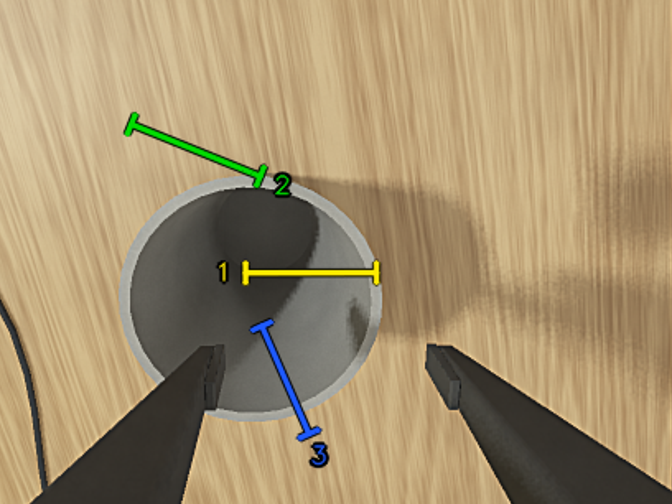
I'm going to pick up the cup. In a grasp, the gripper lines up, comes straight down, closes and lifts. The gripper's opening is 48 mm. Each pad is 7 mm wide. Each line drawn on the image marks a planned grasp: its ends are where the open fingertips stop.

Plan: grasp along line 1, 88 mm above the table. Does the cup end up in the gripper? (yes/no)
yes
